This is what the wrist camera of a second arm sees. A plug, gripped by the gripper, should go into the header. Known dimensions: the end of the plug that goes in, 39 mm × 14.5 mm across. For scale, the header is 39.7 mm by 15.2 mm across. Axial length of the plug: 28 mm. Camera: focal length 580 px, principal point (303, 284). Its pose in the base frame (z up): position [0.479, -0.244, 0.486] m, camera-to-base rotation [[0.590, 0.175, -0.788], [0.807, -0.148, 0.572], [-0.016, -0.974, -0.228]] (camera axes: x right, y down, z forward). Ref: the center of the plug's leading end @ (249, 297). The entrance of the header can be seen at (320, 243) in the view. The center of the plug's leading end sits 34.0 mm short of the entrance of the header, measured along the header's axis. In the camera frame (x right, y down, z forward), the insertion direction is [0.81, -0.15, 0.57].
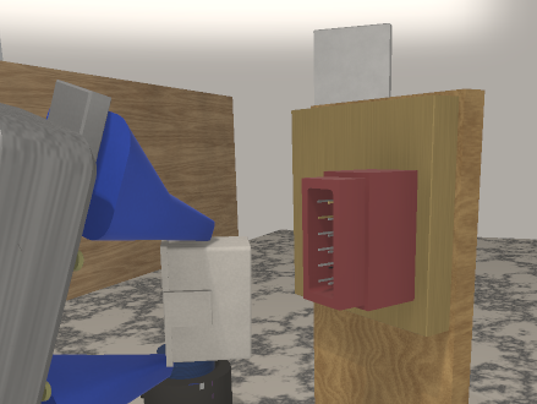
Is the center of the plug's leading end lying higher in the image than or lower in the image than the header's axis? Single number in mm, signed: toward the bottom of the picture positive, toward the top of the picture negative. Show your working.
Leading end at (249, 297), header at (320, 243)
Gap along the axis ≈ 34.0 mm
Pushed straight in, it lands at (328, 282)
Its miss has a component of 40.2 px toward the bottom of the picture
Scale that way ≈ 2.72 px/mm
Offset = 40.2 / 2.72 = 14.8 mm
Answer: 14.8
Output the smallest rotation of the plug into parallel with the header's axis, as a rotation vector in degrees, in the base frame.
[2, 0, 26]
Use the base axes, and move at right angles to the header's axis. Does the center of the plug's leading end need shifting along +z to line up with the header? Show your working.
Move toward the bottom of the picture ≈ -14.8 mm, along [0.24, 0.00, -0.97]
Move to the far side ≈ 1.4 mm, along [-0.97, 0.00, -0.24]
z: -14.8 × -0.97 + 1.4 × -0.24 = 14.0 mm
Answer: Yes
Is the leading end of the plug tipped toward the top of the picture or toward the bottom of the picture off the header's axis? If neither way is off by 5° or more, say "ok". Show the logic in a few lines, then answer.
Leading end at (249, 297)
20 mm back along its center line: (188, 299)
If it were straight, that would be at (194, 307)
The difference has a component of 8.3 px toward the top of the picture
At about 3.12 px/mm, that's 8.3 / 3.12 = 2.7 mm
Its back end leans asin(2.7 / 20) = 8° that way, so its leading end points toward the bottom of the picture
Answer: Down
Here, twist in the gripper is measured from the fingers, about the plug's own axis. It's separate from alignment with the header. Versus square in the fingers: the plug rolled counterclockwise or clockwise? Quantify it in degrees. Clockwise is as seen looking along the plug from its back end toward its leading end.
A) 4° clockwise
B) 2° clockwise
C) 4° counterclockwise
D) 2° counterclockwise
A
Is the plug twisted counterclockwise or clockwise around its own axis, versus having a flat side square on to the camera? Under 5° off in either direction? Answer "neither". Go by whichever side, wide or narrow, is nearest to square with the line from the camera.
Clockwise
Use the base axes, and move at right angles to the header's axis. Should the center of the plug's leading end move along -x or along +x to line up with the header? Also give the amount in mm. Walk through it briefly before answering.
Move toward the bottom of the picture ≈ -14.8 mm, along [0.24, 0.00, -0.97]
Move to the far side ≈ 1.4 mm, along [-0.97, 0.00, -0.24]
x: -14.8 × 0.24 + 1.4 × -0.97 = -4.9 mm
Answer: 4.9 mm -x
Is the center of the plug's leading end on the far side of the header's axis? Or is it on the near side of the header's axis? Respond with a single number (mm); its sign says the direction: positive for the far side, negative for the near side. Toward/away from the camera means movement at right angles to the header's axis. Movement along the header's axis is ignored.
-1.4
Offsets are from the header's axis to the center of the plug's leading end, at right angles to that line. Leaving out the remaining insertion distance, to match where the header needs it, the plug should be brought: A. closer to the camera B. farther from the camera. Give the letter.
B
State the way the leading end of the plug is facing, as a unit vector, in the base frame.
[0.44, 0.90, -0.03]
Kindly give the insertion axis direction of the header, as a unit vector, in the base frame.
[0.00, 1.00, 0.00]
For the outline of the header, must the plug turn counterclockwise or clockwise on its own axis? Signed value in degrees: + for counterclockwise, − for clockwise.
7
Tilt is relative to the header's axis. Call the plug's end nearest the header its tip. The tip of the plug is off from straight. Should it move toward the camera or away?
away
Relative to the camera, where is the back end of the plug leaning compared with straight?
Away from the camera
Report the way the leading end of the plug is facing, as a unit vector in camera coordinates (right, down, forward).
[0.98, -0.03, 0.17]
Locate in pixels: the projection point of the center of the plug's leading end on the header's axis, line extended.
(240, 254)
